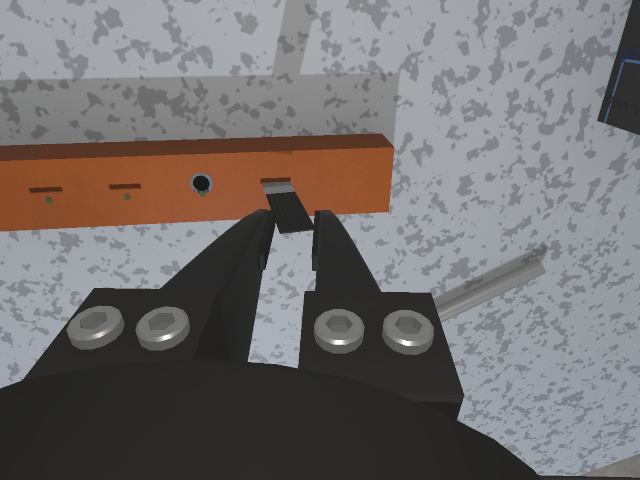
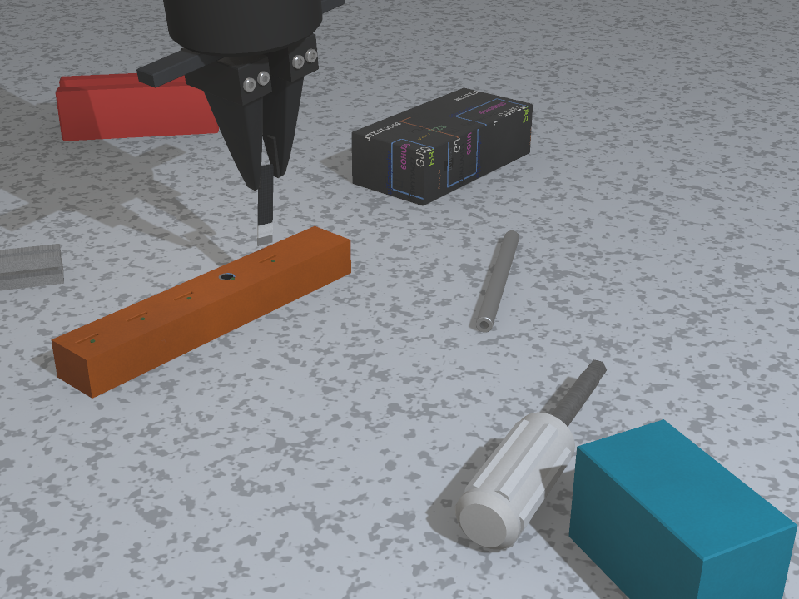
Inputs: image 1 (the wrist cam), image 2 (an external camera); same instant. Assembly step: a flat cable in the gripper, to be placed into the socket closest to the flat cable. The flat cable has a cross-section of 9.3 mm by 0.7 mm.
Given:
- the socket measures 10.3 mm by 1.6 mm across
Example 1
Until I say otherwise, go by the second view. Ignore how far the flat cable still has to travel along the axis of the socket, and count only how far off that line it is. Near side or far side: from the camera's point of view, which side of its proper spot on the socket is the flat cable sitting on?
Far side

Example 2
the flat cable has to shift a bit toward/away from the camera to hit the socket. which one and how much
toward, 1 mm

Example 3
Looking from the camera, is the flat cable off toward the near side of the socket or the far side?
Far side

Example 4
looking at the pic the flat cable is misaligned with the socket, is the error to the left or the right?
to the left

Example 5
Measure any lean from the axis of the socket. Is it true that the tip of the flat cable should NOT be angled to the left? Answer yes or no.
yes

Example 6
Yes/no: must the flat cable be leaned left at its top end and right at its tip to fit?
yes

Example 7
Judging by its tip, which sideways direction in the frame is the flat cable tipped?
Left

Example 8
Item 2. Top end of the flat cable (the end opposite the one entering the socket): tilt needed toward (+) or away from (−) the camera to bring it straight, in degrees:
7°

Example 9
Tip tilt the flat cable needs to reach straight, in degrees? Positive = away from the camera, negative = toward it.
+7°

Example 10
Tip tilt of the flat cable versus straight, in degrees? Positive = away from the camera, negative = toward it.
-7°
